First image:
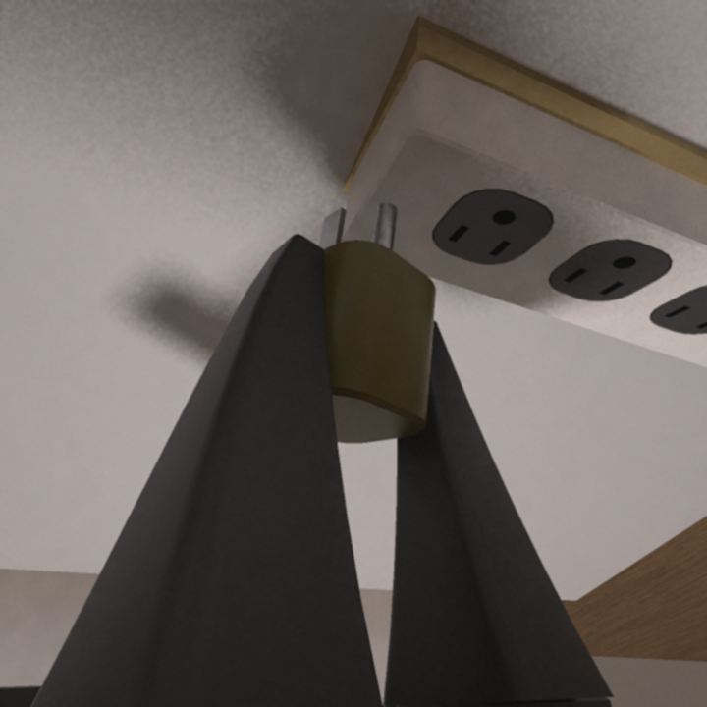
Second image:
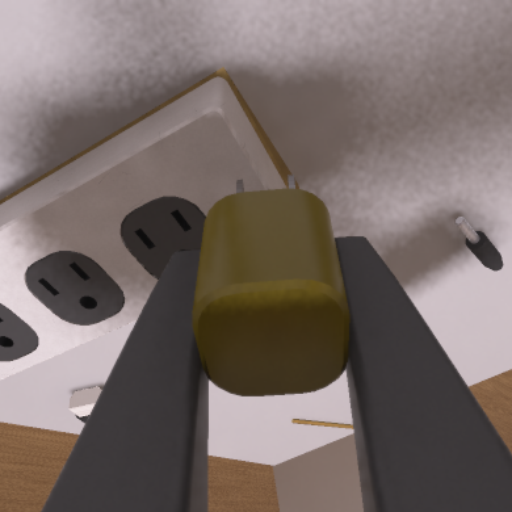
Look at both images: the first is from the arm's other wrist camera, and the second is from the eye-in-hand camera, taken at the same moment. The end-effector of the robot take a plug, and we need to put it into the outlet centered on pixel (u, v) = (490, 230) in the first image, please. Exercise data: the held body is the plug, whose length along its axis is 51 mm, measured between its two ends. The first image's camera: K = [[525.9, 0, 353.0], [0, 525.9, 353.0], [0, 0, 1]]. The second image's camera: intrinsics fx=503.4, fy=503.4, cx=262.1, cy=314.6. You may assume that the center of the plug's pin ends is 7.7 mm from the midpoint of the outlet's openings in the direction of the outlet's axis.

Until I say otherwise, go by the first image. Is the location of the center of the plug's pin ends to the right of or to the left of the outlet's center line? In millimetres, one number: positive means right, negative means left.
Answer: -29.8
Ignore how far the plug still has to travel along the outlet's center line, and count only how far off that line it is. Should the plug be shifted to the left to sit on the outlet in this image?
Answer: No
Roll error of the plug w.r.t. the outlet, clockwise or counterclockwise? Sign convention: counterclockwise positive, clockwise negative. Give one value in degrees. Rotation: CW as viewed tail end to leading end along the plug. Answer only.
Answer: -23
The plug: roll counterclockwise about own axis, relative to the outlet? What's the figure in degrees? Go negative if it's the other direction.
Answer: -23
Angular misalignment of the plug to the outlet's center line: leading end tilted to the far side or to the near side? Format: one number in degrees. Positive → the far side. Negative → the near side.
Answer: 0
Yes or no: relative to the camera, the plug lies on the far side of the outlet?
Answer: No
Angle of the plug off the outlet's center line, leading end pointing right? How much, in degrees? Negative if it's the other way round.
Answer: 0
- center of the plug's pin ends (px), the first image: [369, 218]
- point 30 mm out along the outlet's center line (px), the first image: [487, 334]
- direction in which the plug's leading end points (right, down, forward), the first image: [0.13, -0.90, 0.41]
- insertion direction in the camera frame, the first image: [0.13, -0.90, 0.41]
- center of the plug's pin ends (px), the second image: [267, 205]
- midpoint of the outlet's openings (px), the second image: [173, 243]
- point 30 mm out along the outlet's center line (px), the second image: [159, 312]
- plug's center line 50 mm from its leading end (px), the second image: [273, 345]
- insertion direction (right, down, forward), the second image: [-0.01, -0.68, 0.73]
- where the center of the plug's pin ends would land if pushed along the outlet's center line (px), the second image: [267, 190]
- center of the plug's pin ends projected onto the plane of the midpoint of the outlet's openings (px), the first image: [373, 193]
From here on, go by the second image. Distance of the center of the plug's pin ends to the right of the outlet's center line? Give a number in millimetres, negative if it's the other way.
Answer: 24.8
